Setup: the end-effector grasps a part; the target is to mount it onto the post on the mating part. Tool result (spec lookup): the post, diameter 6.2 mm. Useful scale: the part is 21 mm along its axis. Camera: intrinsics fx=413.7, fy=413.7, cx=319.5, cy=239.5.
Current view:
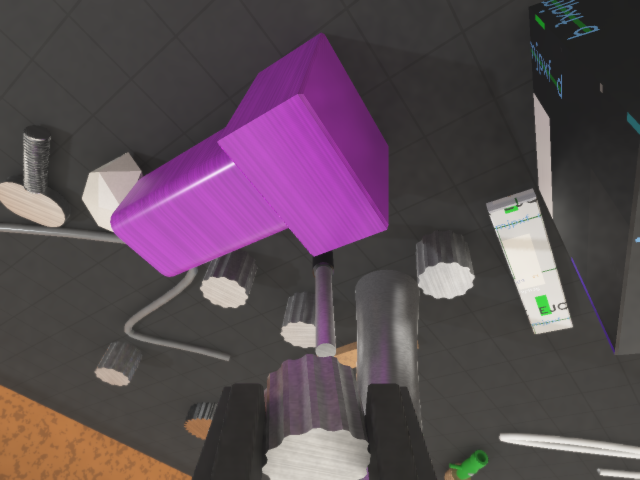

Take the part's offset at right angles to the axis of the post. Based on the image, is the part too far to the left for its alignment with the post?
Yes
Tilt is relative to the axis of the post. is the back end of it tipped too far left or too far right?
right
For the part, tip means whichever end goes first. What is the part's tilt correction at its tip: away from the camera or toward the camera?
The tip needs 3.4° away from the camera.
